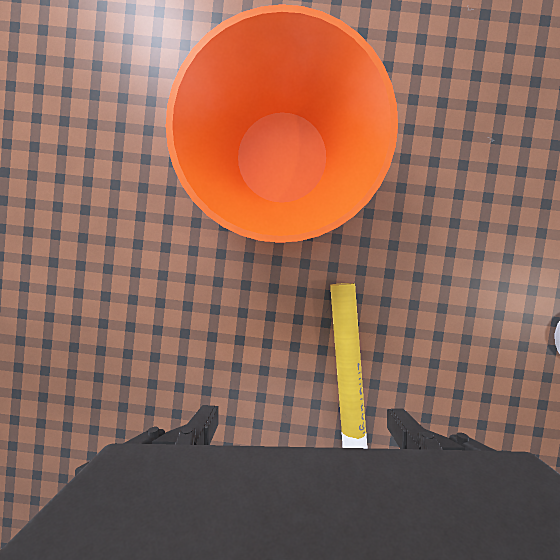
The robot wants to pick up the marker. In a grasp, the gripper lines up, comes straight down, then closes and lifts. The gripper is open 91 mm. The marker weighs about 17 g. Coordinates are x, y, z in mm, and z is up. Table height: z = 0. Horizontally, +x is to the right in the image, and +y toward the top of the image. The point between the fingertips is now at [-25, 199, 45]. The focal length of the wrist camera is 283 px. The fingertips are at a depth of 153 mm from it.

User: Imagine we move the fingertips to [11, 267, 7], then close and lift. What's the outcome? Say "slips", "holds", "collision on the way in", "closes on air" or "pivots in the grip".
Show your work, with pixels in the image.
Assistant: Open fingertips: [284, 284] and [423, 285]
Their height above the table: 7 mm
Way in: clear.
The fingers overlap it by 9 mm from their tips.
Width at the pads: 15 mm
Once gripped, the pads press on it head-on.
Weight: about 17 g
Center of mass: [350, 388], 69 mm horizontally from the middle of where it's gripped
The pads can hold that.
Answer: holds

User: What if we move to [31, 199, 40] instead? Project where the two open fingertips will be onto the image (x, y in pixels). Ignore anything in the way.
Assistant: [319, 411] and [484, 414]

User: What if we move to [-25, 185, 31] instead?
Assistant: [224, 426] and [378, 429]

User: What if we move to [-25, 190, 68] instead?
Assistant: [206, 460] and [404, 464]

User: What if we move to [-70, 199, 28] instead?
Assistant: [151, 399] and [301, 402]

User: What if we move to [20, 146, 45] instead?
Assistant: [301, 508] and [469, 512]

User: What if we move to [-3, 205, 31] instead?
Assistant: [260, 392] and [416, 395]

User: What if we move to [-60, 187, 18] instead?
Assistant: [174, 409] and [316, 411]

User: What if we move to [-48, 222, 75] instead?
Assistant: [148, 398] and [359, 401]
